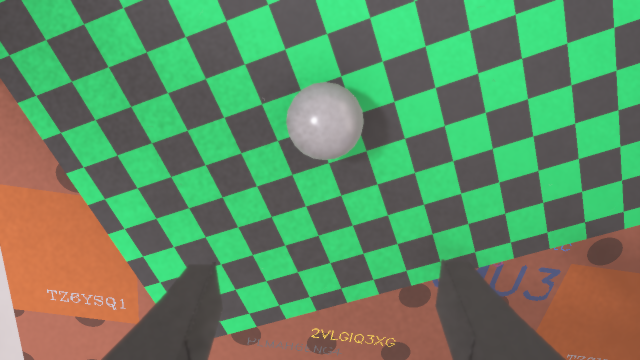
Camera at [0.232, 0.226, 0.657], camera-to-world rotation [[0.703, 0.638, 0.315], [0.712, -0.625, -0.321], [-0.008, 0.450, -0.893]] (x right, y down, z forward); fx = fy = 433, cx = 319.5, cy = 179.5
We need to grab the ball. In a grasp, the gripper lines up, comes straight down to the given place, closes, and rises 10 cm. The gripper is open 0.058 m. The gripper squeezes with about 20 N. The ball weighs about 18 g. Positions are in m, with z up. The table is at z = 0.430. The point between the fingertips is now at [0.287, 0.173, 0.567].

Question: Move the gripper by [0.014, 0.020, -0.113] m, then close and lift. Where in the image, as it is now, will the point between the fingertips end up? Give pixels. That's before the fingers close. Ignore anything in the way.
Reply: [376, 126]

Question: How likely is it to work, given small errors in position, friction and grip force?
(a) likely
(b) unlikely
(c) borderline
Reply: b
